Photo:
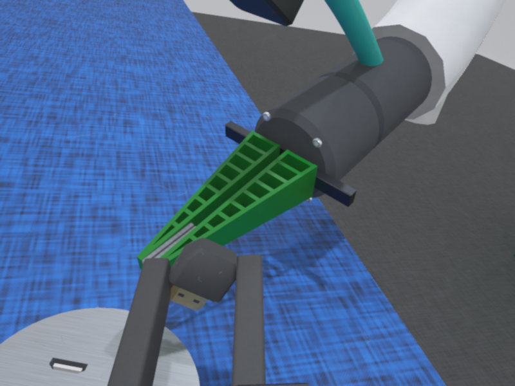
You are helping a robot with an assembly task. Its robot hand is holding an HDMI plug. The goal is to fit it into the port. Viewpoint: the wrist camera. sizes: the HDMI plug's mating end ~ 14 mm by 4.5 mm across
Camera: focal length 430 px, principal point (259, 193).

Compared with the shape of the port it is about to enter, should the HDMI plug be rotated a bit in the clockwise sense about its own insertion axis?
Yes
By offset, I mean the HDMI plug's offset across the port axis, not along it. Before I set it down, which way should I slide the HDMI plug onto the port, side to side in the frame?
Left
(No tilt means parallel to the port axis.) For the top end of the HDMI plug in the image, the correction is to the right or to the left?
left
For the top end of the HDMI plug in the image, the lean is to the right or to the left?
right
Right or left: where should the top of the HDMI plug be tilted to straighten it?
left
